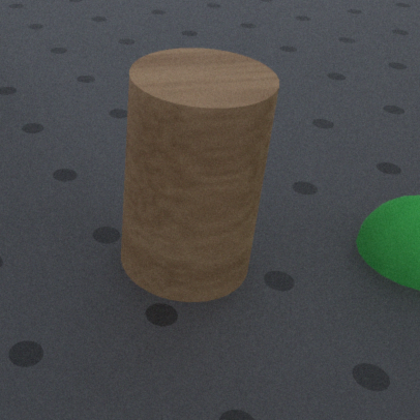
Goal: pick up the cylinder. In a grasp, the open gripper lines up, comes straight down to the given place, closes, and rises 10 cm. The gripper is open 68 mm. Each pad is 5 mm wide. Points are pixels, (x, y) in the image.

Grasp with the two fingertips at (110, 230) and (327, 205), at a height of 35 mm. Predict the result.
It slips out as the fingers close.
